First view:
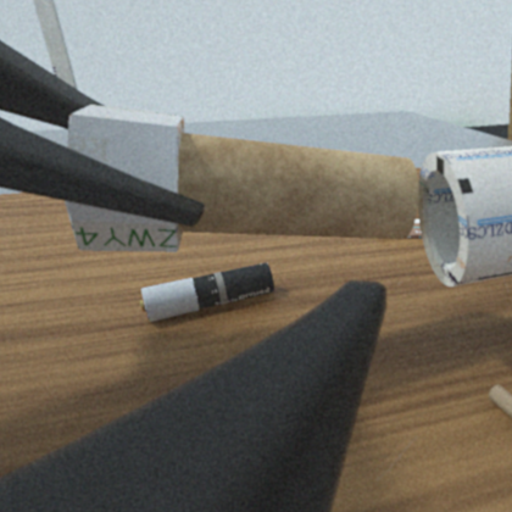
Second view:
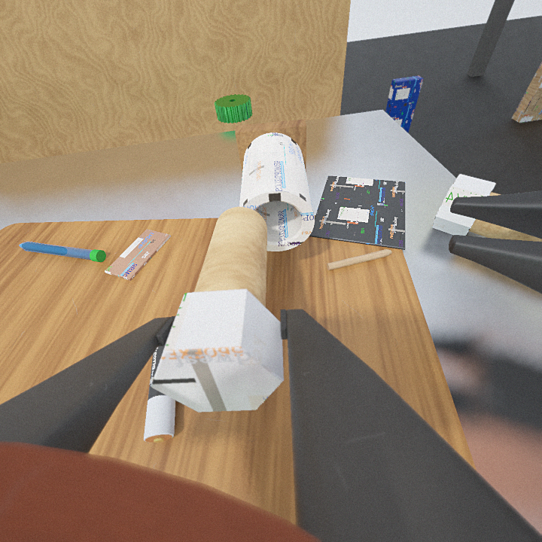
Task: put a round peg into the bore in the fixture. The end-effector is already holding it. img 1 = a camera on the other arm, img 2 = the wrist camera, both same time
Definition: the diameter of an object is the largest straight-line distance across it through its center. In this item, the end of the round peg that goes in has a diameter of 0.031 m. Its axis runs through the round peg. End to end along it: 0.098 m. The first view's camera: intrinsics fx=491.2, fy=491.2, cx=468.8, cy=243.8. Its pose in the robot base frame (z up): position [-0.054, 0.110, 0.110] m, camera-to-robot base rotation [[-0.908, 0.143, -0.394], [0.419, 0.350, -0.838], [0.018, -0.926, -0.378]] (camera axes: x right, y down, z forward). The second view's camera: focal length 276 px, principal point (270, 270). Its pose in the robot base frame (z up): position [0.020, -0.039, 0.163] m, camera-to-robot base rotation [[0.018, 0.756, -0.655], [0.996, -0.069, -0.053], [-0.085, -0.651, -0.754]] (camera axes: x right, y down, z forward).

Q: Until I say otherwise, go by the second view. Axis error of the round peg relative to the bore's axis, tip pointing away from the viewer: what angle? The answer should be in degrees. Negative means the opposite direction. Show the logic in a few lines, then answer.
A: If it were straight, the round peg would be seen about 41° from end-on
It's seen about 31° from end-on
Its rear end leans 41 - 31 = 10° toward the viewer, so its tip points away from the viewer
Answer: 10
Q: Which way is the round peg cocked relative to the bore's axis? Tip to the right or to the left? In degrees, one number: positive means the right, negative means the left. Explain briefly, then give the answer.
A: Tip at (241, 230)
50 mm back along its center line: (232, 286)
If it were straight, that would be at (236, 298)
The difference has a component of 3.0 px to the left
At about 2.13 px/mm, that's 3.0 / 2.13 = 1.4 mm
Its rear end leans asin(1.4 / 50) = 2° that way, so its tip points to the right
Answer: 2
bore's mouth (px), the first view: (439, 220)
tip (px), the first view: (404, 198)
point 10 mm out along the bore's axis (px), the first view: (412, 224)
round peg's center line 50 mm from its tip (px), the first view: (261, 188)
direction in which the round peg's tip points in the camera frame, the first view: [0.89, 0.03, 0.45]
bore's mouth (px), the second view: (276, 224)
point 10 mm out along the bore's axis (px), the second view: (276, 235)
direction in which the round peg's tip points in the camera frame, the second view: [0.00, -0.63, 0.78]
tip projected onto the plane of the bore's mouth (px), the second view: (242, 223)
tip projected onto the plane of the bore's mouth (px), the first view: (419, 197)
